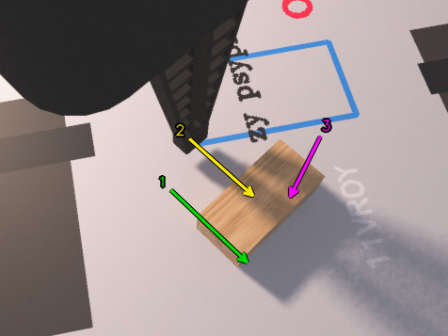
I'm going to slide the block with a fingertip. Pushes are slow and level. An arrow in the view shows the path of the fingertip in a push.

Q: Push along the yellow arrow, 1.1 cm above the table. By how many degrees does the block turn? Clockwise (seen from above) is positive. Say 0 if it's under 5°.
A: 0
